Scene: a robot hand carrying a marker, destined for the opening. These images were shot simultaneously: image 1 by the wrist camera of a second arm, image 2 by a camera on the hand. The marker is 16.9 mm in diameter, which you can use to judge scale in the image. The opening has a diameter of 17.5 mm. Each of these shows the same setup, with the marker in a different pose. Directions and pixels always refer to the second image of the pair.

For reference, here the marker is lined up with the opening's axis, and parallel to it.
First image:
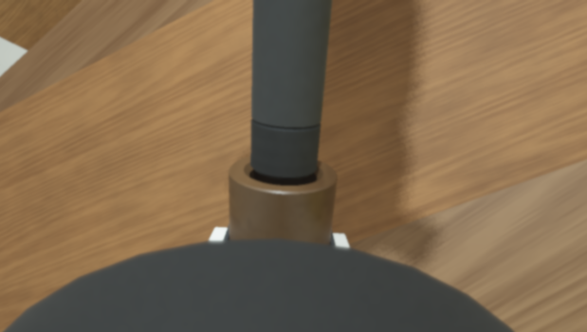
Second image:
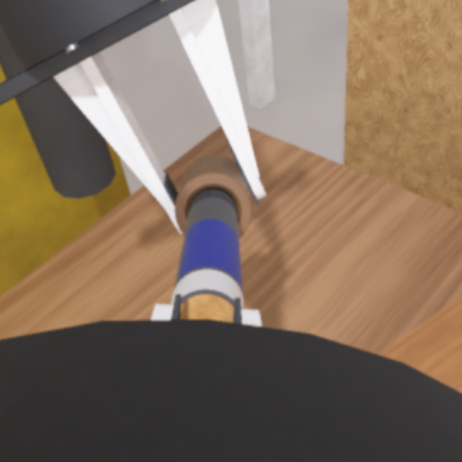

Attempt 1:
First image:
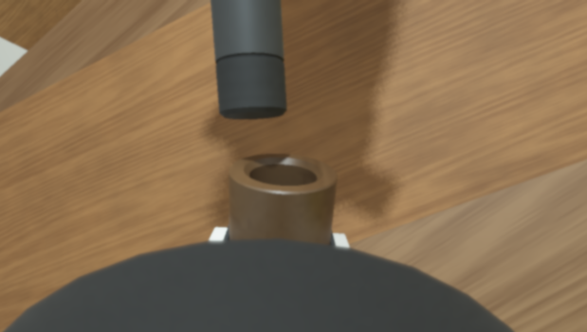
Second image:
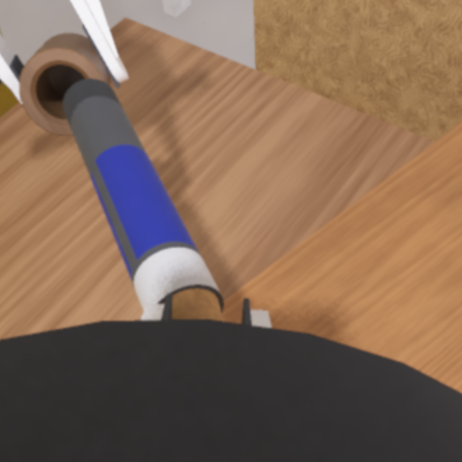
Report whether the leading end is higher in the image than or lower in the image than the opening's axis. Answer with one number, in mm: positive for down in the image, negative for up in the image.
0.7
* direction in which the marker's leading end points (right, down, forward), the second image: [-0.37, -0.69, 0.63]

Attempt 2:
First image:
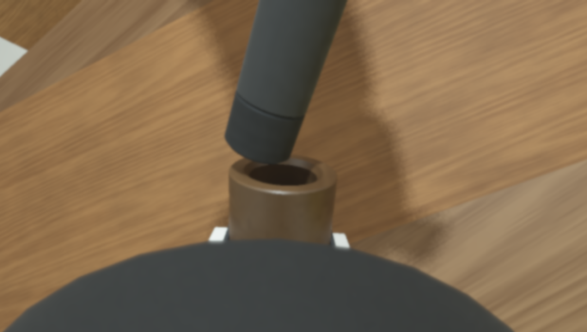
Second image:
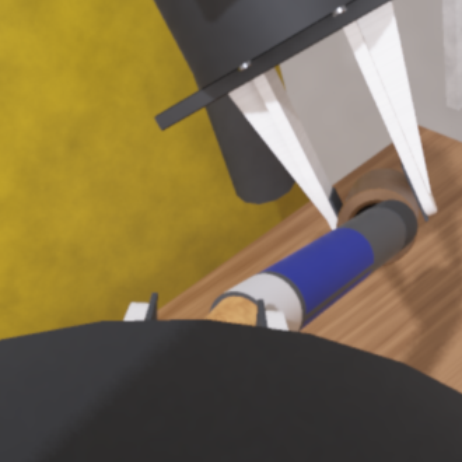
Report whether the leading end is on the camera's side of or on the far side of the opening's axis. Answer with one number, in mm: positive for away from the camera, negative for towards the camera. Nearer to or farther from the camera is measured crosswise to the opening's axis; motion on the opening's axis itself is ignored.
-4.3
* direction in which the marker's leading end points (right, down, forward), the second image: [0.54, -0.35, 0.77]

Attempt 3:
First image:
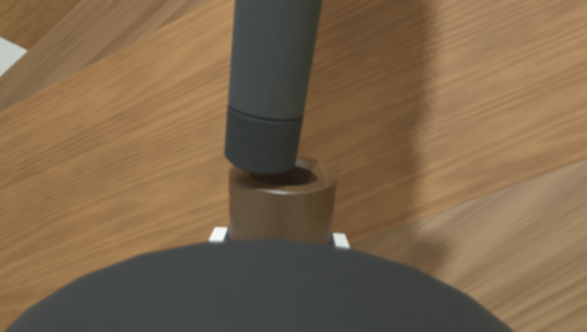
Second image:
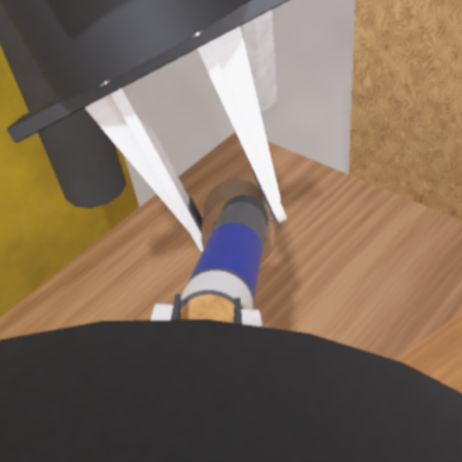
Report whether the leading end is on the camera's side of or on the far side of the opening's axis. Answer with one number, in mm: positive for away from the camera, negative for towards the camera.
-8.4
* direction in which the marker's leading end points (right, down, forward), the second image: [0.09, -0.39, 0.92]
